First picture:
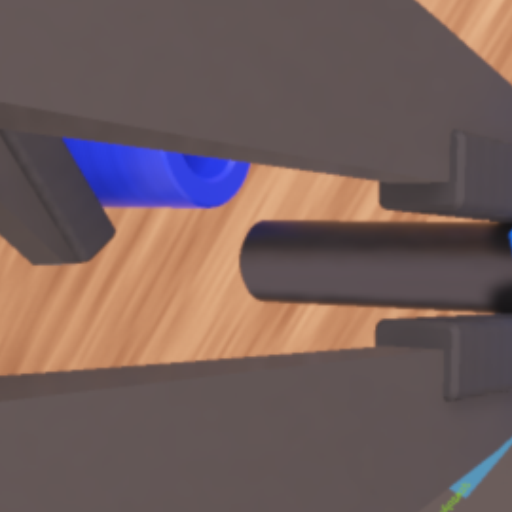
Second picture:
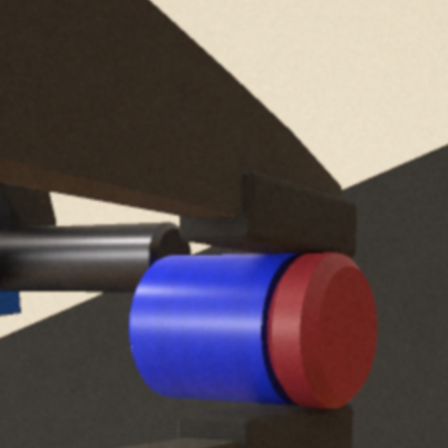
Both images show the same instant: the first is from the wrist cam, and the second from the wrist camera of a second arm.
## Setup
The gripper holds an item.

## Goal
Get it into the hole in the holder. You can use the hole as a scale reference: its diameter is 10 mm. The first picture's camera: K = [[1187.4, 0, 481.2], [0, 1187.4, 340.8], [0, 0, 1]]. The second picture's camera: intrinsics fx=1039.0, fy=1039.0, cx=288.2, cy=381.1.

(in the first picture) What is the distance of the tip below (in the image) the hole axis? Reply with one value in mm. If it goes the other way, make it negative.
14.5
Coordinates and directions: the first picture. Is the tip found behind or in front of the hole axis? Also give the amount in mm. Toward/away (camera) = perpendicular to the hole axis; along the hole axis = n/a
In front, 1.6 mm
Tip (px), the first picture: [260, 260]
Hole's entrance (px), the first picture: [210, 135]
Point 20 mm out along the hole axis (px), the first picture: [352, 131]
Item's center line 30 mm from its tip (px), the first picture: [492, 267]
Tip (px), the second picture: [175, 257]
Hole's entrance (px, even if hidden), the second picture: [172, 326]
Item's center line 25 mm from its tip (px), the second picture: [36, 259]
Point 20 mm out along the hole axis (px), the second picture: [48, 323]
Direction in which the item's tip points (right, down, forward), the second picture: [0.86, 0.05, -0.50]
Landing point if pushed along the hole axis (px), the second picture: [225, 256]
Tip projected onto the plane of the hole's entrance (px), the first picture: [204, 259]
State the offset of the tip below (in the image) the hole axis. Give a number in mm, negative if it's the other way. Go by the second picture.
-8.8
